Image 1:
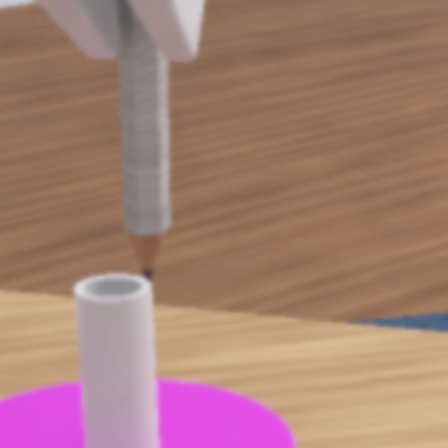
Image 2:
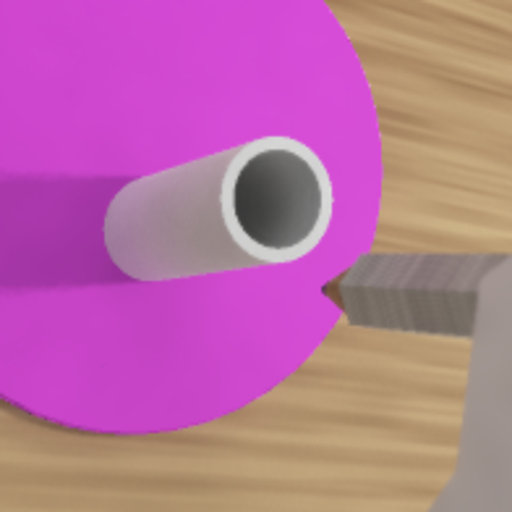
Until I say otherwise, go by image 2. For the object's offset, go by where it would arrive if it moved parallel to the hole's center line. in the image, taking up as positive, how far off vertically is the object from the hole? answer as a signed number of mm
-10.9 mm

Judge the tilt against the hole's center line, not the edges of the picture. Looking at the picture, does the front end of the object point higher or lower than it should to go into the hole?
higher

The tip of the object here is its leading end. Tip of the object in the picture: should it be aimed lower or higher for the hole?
lower

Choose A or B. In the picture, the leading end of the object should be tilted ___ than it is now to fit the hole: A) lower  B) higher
A

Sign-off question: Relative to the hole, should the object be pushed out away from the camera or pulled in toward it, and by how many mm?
In toward the camera, 2.1 mm

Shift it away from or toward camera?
Toward

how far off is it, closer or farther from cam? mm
farther, 2.1 mm
